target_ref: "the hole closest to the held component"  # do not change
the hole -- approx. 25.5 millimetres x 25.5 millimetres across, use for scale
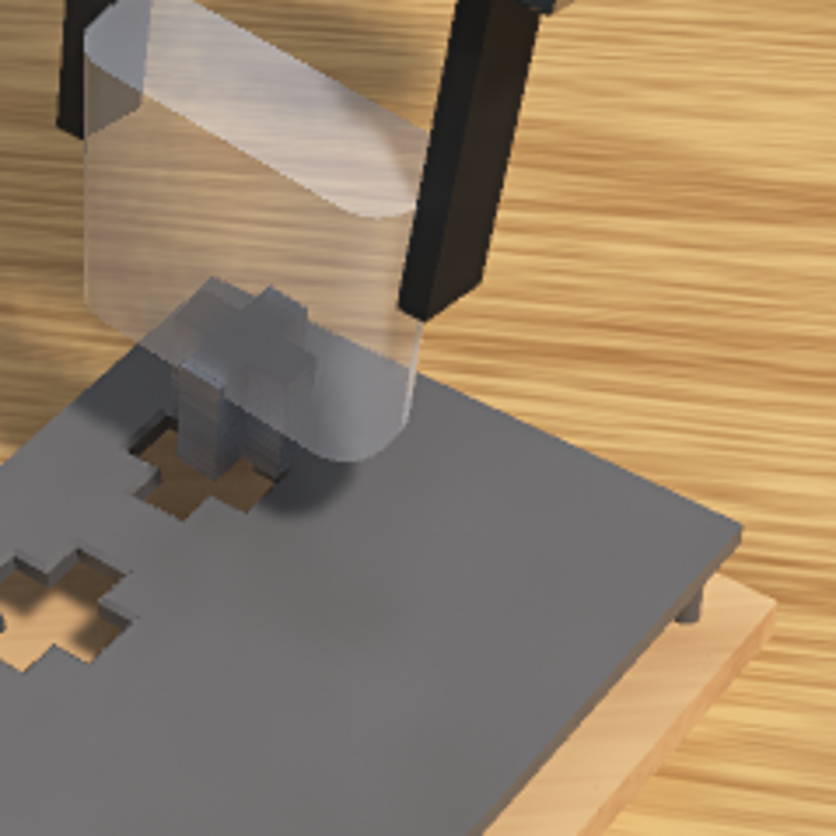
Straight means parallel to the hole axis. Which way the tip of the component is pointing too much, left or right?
It points too much to the left.
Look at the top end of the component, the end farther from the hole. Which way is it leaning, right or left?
Right
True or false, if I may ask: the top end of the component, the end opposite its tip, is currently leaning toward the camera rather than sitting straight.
True
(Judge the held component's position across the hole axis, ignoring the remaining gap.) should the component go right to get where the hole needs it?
no
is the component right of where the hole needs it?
yes
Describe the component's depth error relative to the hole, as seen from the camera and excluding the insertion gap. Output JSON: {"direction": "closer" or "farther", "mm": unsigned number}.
{"direction": "closer", "mm": 1.8}
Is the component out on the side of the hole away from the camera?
No
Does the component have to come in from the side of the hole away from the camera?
No
